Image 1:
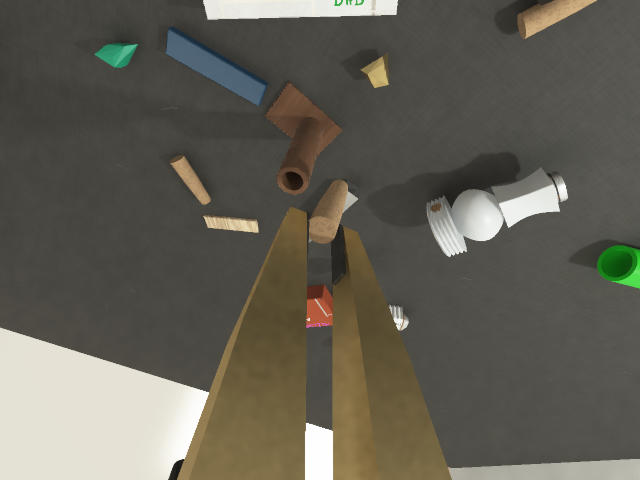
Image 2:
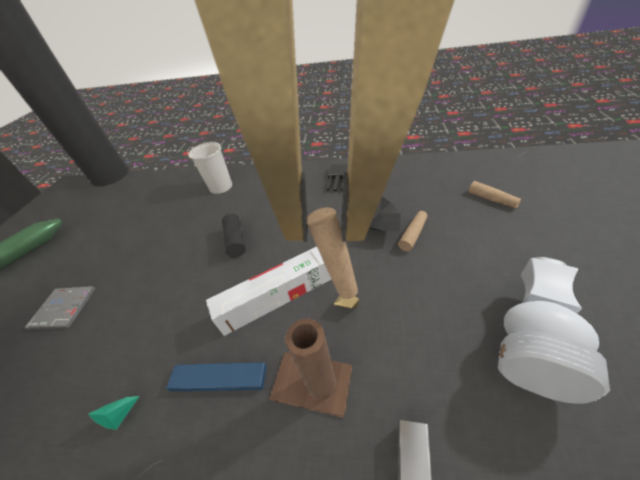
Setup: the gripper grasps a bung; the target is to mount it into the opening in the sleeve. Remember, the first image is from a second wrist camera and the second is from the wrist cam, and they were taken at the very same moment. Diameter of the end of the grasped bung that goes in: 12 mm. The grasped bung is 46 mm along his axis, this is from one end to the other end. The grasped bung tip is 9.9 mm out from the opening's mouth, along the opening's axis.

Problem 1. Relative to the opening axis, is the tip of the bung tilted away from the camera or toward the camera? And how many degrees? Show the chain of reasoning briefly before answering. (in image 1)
If it were straight, the bung would be seen about 35° from end-on
It's seen about 24° from end-on
Its back end leans 35 - 24 = 11° toward the camera, so its tip points away from the camera
So: 11° away
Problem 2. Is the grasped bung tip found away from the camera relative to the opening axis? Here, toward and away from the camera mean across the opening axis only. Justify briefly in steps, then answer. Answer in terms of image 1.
Image 1: tip at [339, 188], opening at [292, 181]
Image 2: tip at [348, 291], opening at [304, 336]
Let g be the gap along the axis, d the offset away from image 1's camera, and s the offset to the right in image 1
s ≈ 26.1 mm
In image 1 it looks -5.5 mm out along the axis: 0.59 g + 0.8 d - 0.1 s = -5.5
In image 2 it looks 11.4 mm out along the axis: 0.47 g - 0.88 d - 0.11 s = 11.4
Solving: g = 9.9 mm, d = -10.9 mm
So: no
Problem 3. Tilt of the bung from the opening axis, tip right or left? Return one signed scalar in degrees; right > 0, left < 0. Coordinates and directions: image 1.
8
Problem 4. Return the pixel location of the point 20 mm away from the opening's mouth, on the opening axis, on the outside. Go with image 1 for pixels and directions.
[284, 202]
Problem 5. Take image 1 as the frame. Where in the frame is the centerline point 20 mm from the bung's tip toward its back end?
[332, 203]
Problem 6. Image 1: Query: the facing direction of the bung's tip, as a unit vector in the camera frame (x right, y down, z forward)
[0.22, -0.52, 0.82]
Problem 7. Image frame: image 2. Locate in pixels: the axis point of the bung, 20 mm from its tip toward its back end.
[337, 262]
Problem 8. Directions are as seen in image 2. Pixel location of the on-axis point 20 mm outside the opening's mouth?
[297, 314]
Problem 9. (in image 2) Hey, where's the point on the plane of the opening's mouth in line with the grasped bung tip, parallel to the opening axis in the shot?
[349, 302]
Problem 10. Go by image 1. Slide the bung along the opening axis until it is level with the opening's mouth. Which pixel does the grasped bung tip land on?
[340, 177]
